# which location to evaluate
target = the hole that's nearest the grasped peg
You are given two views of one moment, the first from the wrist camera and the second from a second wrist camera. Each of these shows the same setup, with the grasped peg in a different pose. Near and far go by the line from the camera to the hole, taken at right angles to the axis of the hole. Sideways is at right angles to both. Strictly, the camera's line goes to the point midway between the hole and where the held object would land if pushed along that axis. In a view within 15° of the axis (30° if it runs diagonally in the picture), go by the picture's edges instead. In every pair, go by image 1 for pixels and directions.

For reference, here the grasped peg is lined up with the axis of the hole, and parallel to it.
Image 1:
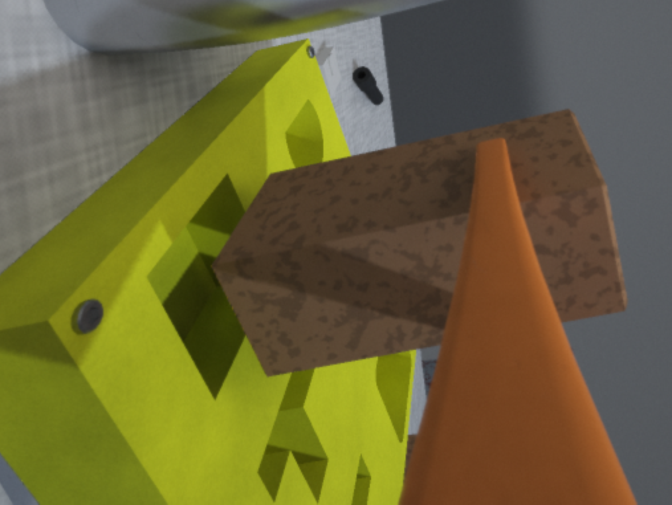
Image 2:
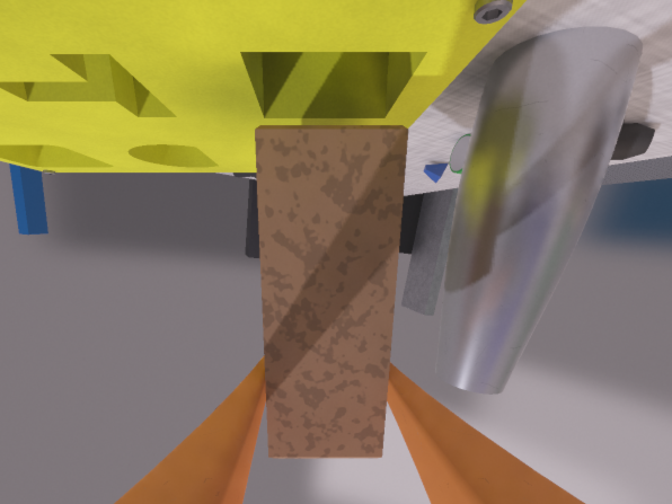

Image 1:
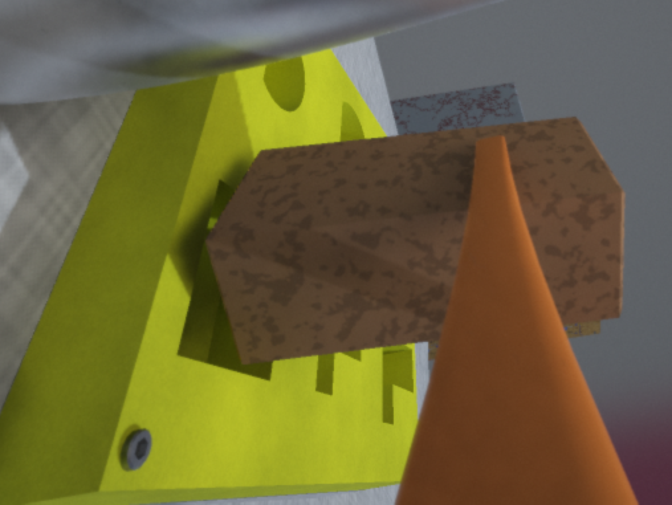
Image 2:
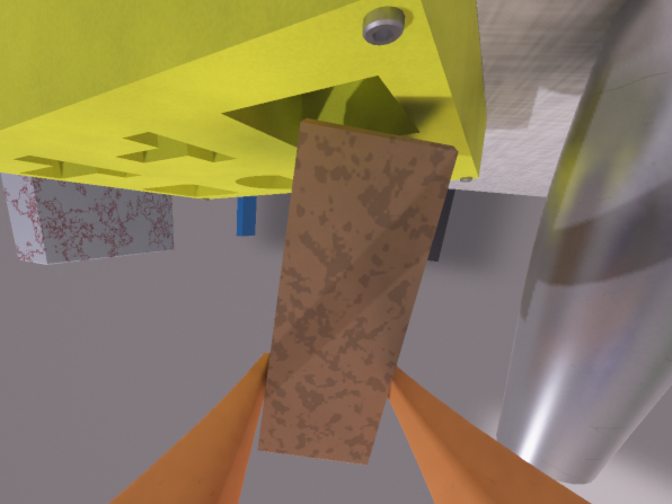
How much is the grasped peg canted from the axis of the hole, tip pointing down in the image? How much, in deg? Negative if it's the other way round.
-5
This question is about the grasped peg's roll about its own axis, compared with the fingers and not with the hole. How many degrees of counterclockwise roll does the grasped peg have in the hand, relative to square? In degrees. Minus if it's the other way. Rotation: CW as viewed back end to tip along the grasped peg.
0
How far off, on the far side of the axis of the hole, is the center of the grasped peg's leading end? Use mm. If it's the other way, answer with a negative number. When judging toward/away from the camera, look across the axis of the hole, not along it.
-8
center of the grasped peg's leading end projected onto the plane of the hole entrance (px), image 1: [227, 252]

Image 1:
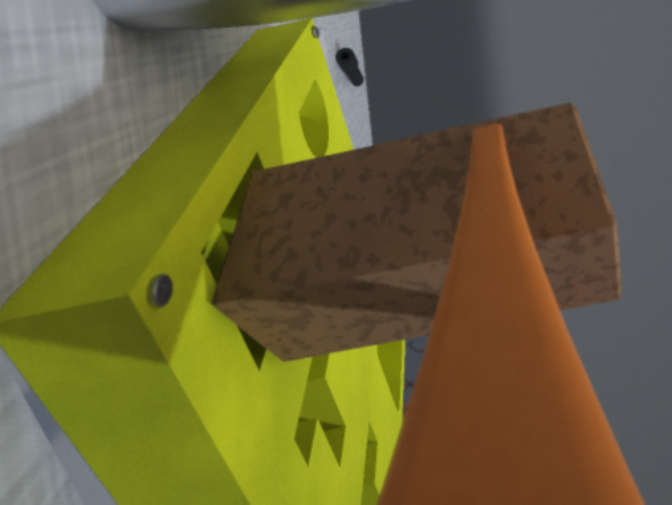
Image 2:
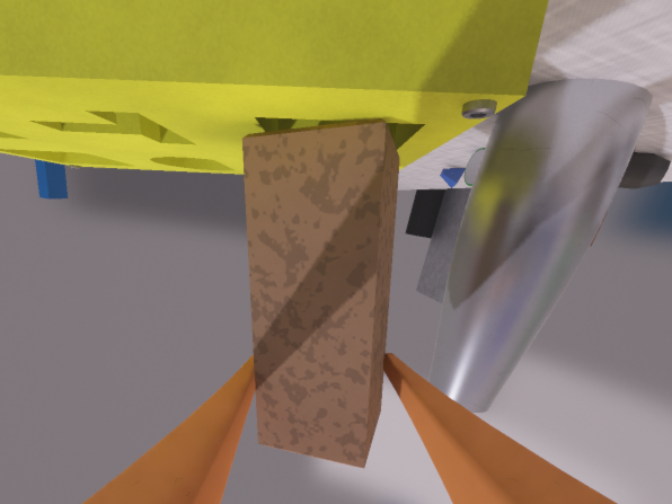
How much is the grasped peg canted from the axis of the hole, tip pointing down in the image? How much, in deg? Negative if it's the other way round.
0
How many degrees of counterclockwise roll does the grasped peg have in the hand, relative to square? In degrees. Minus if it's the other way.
20
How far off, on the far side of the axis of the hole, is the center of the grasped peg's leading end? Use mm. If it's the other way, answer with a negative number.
-1
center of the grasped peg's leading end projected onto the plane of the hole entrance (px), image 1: [256, 266]

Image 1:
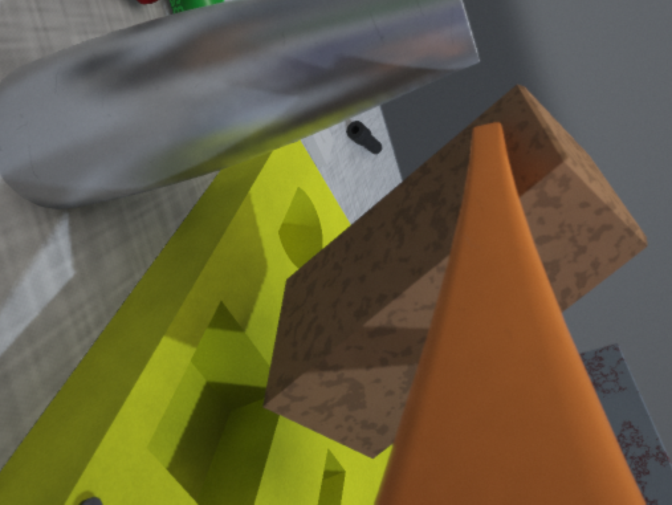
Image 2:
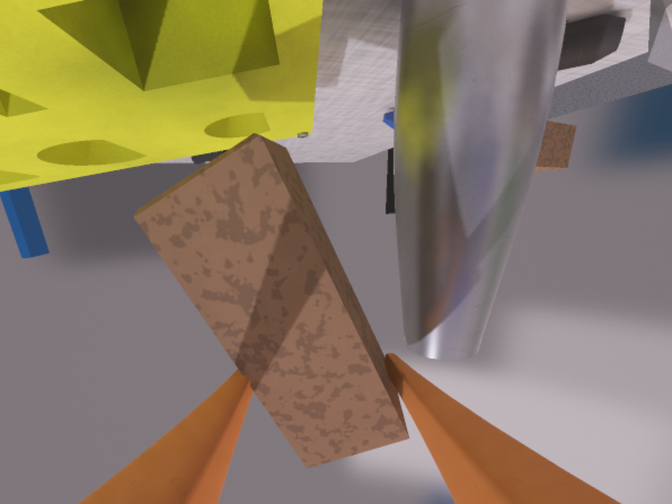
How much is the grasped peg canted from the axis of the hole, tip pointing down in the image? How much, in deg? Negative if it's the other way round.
14
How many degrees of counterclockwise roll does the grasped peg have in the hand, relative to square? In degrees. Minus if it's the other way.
6
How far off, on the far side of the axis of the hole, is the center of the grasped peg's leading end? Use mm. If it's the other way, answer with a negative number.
4
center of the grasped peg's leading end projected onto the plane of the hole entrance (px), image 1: [238, 398]

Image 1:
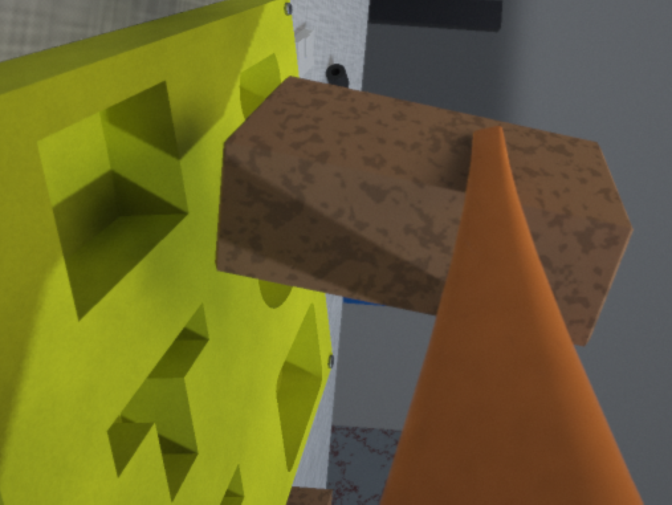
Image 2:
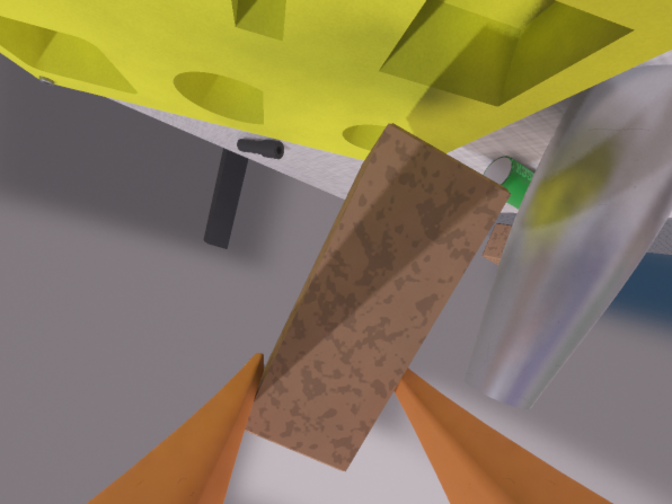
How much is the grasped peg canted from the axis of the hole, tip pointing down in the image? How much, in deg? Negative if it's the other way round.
-14
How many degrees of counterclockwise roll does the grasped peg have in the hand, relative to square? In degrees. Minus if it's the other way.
-1
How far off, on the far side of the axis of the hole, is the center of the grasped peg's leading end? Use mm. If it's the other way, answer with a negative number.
11
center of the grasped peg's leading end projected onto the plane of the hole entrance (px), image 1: [158, 166]

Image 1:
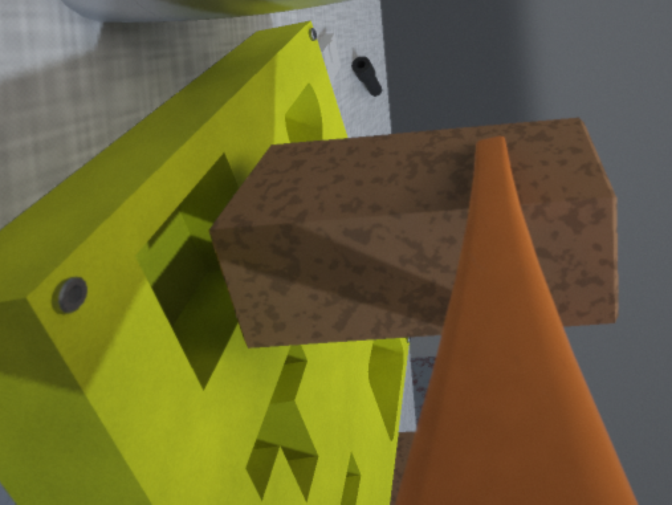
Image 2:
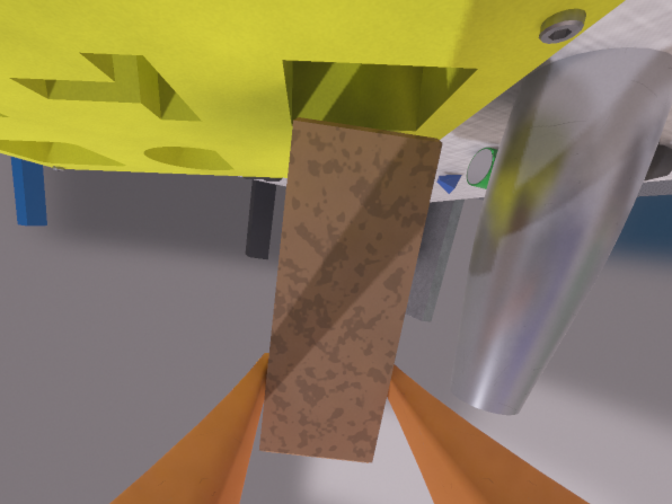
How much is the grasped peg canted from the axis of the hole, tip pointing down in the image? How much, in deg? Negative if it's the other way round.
-5
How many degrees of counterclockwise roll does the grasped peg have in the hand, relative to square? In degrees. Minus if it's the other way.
0
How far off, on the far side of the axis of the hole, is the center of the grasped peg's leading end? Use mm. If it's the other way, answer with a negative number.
5
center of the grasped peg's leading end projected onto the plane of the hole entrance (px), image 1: [225, 243]
